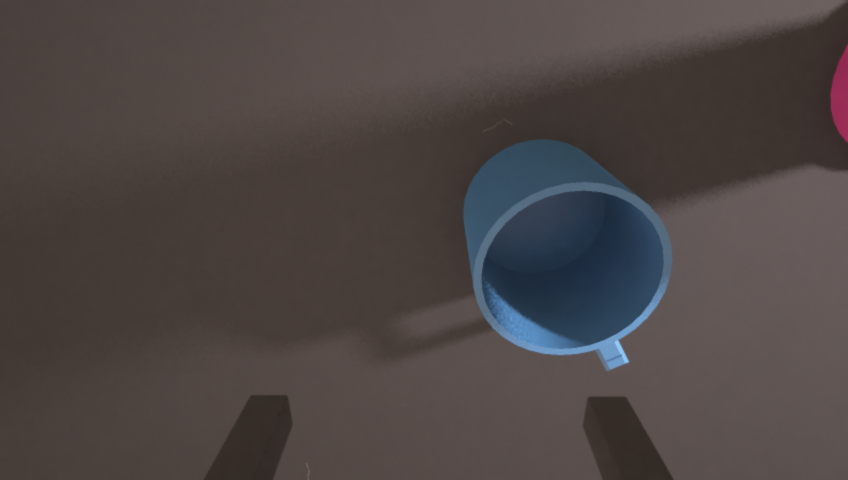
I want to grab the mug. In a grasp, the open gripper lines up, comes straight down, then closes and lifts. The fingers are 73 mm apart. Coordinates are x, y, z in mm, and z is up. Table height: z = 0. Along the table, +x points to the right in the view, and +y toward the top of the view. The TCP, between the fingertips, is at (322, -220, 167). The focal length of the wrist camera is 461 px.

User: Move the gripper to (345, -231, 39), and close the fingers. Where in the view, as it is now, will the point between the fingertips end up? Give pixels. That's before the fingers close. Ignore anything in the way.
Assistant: (481, 239)

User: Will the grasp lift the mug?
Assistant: Yes

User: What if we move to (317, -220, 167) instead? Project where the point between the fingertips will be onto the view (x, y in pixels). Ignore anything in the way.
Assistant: (415, 411)

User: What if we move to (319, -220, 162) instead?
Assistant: (426, 399)
